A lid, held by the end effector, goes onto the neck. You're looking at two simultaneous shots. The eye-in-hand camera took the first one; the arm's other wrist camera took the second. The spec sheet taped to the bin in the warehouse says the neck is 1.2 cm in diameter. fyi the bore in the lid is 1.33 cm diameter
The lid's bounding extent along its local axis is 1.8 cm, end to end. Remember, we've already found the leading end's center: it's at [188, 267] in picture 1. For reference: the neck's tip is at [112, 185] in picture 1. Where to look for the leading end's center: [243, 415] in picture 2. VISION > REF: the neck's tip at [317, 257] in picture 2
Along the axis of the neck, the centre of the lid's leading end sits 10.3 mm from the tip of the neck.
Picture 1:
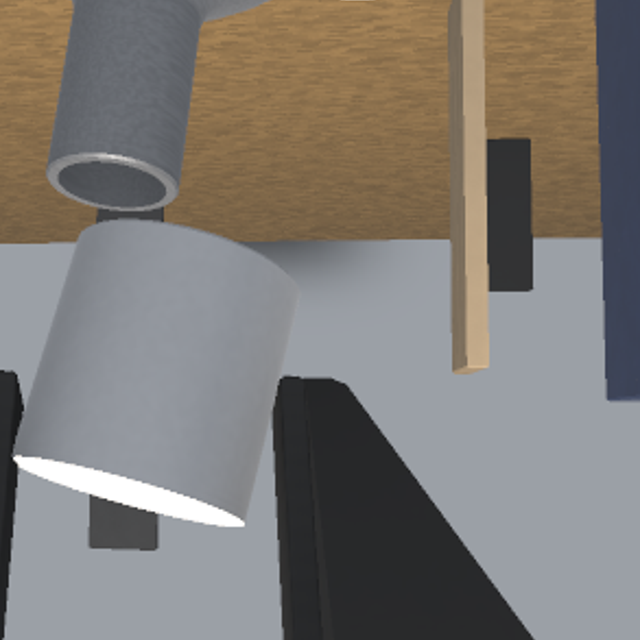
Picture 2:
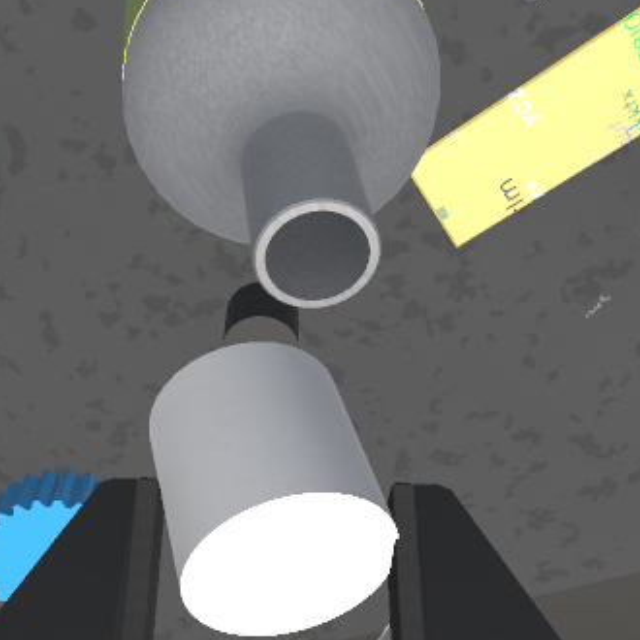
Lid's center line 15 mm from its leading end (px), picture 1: [137, 453]
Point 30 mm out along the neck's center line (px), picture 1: [61, 521]
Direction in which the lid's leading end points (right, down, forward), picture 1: [0.27, -0.93, 0.26]
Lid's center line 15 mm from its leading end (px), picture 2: [282, 540]
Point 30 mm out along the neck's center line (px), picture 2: [372, 500]
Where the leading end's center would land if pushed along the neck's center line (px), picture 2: [236, 345]
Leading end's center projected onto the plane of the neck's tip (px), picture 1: [203, 147]
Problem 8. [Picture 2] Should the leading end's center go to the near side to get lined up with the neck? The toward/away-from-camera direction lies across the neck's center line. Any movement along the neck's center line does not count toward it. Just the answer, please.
Yes
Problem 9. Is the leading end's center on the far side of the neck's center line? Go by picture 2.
Yes
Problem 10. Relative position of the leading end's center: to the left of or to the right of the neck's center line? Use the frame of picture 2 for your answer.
Left
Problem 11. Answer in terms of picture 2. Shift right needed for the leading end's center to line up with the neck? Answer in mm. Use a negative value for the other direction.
9.0
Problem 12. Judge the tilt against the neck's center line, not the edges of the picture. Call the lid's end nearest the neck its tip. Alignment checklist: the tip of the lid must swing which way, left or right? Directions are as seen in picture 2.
right
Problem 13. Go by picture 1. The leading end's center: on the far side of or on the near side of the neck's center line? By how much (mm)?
Near side, 10.3 mm
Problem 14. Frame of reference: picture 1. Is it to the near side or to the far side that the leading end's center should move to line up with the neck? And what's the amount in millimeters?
Far side, 10.3 mm
